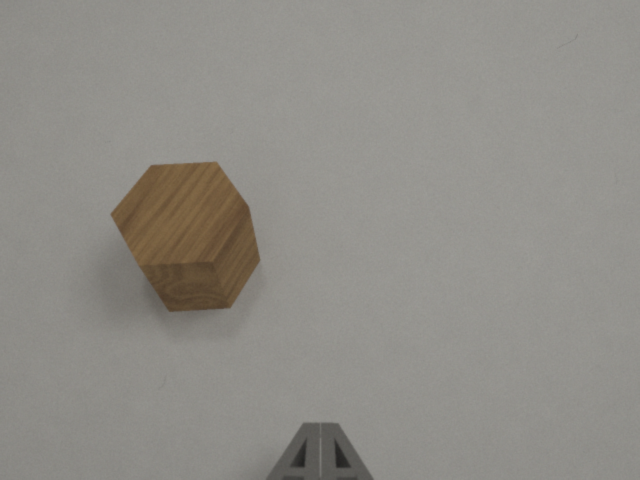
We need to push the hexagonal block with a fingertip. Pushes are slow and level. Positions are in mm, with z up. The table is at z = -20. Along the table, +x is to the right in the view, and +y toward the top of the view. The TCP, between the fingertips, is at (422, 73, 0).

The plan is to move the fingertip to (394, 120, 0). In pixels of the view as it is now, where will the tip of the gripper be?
(222, 261)

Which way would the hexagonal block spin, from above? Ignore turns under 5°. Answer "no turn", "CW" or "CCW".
no turn

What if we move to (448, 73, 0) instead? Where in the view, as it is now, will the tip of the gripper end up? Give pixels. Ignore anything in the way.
(430, 432)
